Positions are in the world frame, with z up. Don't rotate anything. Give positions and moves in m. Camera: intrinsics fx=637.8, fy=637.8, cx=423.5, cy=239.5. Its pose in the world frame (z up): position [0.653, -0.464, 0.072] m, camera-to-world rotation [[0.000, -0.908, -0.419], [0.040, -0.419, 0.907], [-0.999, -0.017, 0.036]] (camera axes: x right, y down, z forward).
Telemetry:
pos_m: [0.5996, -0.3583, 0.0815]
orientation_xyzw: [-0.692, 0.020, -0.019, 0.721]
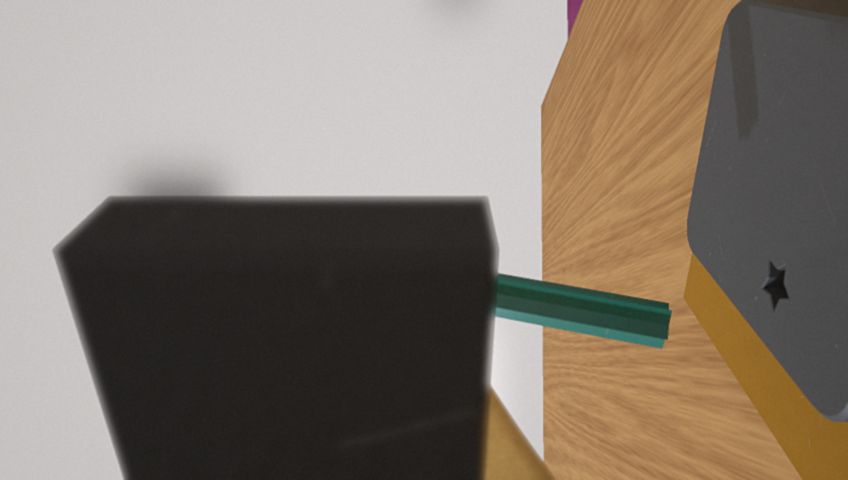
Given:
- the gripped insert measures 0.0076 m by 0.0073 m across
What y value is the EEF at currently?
-0.3583 m
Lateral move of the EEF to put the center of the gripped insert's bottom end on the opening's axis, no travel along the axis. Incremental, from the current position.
[0.0083, -0.0006, 0.0000]
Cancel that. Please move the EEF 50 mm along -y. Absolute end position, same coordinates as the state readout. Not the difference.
[0.5996, -0.4083, 0.0815]
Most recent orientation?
[-0.692, 0.020, -0.019, 0.721]
